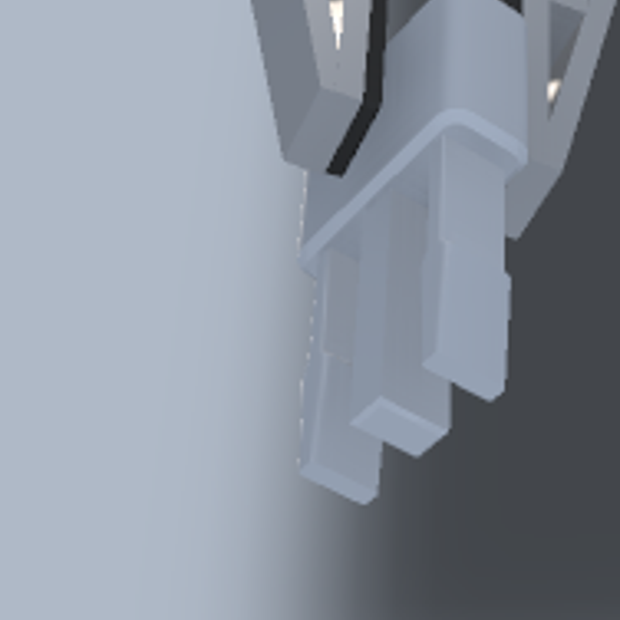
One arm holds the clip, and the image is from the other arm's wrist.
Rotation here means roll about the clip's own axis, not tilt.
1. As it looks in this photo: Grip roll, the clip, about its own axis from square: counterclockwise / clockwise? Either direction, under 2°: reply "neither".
clockwise

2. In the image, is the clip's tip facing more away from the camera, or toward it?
toward

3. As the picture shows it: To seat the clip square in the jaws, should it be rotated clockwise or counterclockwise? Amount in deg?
14° counterclockwise
